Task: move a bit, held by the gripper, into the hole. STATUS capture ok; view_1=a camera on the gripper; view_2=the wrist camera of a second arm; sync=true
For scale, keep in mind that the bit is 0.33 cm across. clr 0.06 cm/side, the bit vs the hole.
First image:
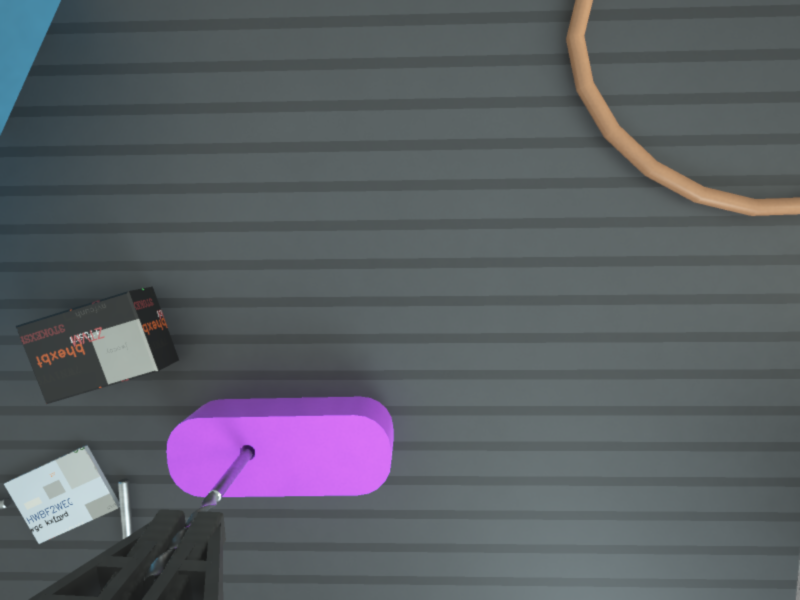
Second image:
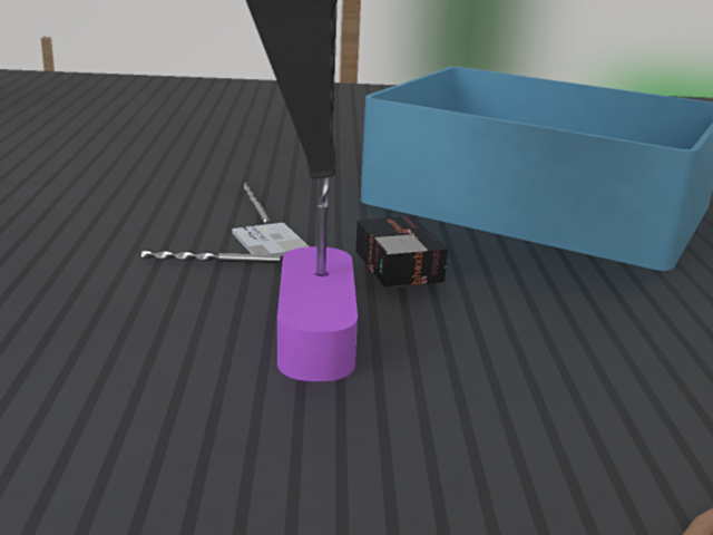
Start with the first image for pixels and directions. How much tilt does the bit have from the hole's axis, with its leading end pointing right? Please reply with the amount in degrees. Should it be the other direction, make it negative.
0
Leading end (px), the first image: [247, 453]
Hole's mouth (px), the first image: [247, 452]
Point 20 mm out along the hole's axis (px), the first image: [221, 485]
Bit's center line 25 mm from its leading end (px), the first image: [214, 496]
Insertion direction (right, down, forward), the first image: [0.03, -0.13, 0.99]
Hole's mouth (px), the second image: [321, 273]
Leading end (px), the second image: [321, 273]
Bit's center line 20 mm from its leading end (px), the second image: [322, 219]
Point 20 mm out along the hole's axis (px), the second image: [323, 220]
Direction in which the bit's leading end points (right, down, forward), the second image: [-0.04, 0.92, 0.40]
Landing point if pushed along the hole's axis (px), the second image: [321, 273]
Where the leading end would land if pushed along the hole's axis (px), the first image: [247, 453]

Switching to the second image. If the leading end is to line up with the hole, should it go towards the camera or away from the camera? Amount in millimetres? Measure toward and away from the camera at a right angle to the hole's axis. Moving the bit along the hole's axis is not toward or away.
0.0 mm
